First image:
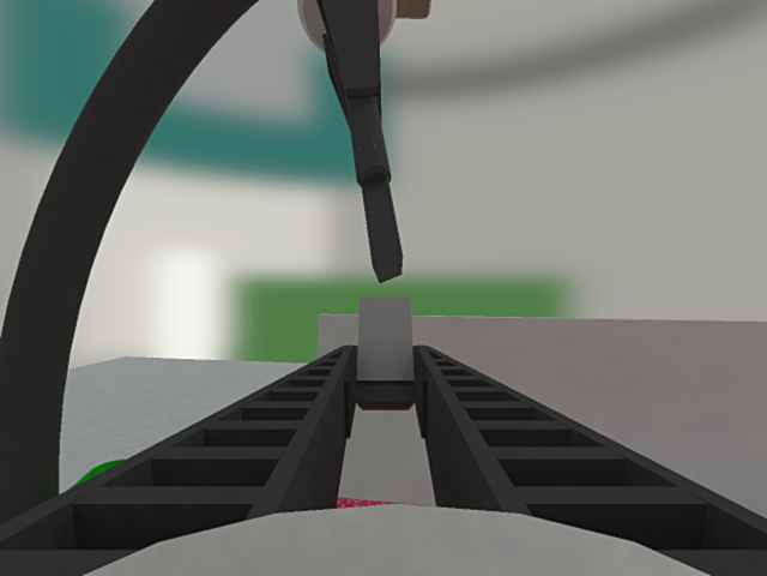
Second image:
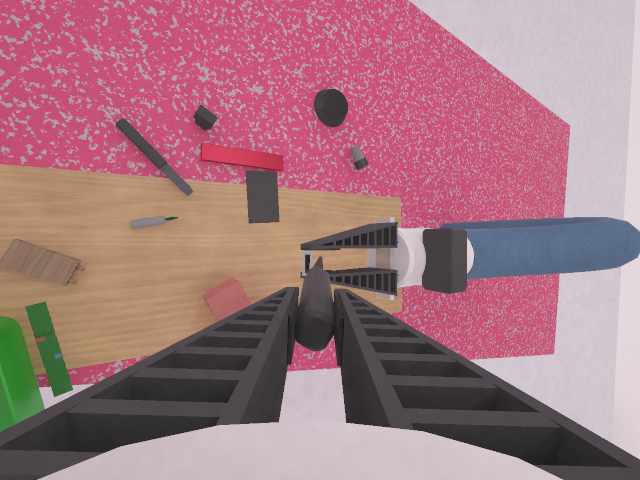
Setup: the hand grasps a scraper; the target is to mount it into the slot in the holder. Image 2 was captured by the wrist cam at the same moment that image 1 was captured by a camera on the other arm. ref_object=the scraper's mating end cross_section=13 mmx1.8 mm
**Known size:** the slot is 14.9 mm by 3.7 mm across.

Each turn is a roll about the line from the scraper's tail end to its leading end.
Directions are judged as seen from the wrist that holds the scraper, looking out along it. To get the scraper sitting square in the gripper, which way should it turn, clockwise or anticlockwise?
Anticlockwise
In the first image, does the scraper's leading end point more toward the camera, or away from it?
Toward
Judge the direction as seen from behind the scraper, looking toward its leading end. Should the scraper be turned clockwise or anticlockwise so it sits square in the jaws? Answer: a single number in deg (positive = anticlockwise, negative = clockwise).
+28
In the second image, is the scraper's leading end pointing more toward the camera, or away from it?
Away
